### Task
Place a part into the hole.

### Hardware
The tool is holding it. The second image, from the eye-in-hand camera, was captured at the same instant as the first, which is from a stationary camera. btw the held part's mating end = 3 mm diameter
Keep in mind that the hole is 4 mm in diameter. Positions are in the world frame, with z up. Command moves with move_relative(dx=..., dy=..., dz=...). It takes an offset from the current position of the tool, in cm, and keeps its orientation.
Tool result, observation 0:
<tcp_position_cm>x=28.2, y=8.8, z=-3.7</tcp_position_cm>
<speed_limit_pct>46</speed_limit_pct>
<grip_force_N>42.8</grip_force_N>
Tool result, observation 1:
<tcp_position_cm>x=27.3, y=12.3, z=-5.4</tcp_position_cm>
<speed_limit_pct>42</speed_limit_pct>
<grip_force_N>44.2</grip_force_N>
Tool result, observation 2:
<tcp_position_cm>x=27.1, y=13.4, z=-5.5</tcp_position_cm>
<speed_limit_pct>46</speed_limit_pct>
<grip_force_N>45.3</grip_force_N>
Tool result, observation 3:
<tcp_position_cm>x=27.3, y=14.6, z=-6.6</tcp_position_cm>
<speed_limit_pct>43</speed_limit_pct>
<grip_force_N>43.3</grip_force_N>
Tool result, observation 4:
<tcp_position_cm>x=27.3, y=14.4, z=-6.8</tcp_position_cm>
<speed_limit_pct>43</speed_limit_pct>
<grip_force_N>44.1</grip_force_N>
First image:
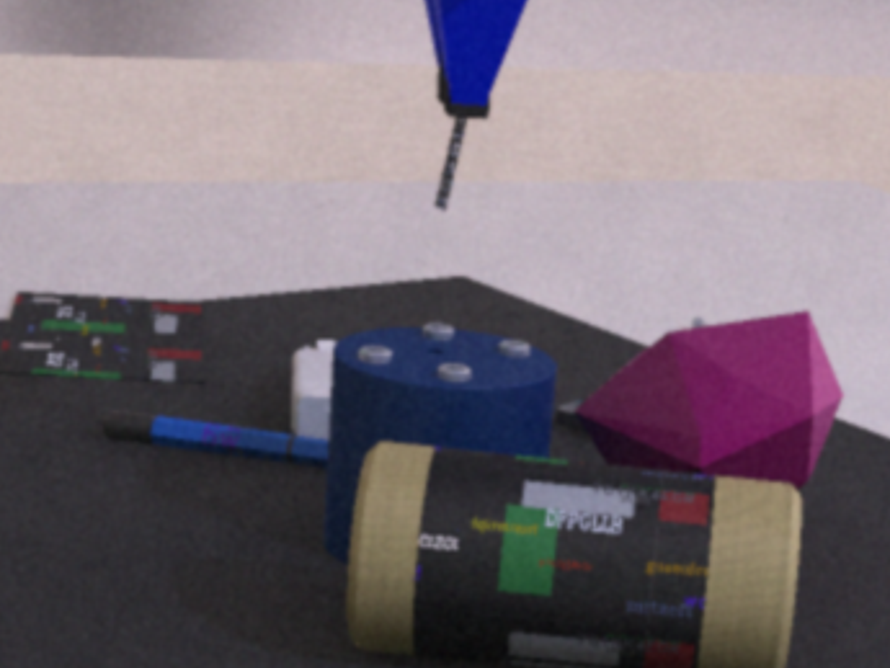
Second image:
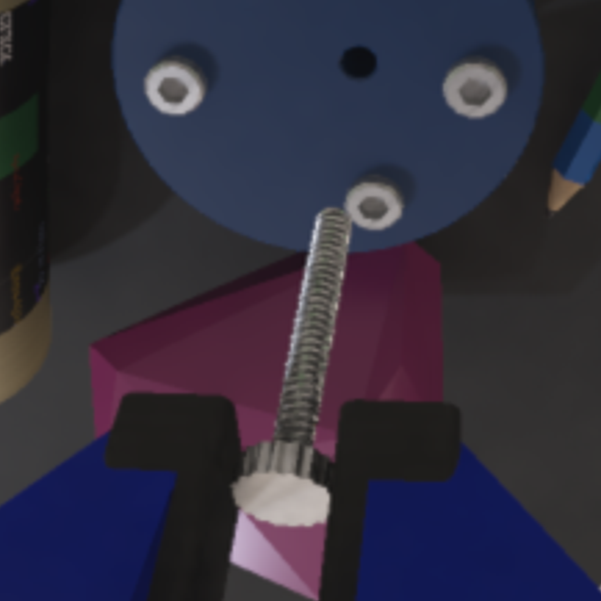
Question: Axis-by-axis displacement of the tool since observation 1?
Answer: x=0.0, y=2.1, z=-1.4
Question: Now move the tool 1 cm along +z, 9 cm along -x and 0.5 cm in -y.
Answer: move_relative(dx=-9.0, dy=-0.5, dz=1.0)
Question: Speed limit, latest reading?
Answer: 43%
